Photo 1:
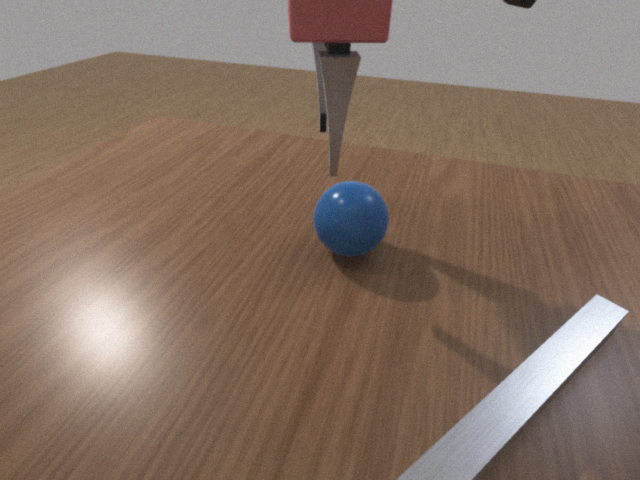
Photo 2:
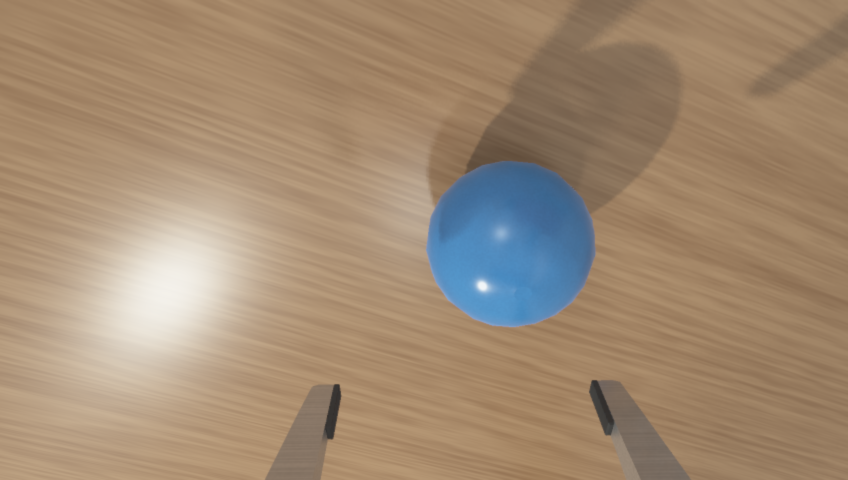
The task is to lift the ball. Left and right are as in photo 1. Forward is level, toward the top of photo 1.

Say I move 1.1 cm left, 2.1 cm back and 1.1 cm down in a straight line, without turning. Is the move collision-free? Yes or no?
Yes
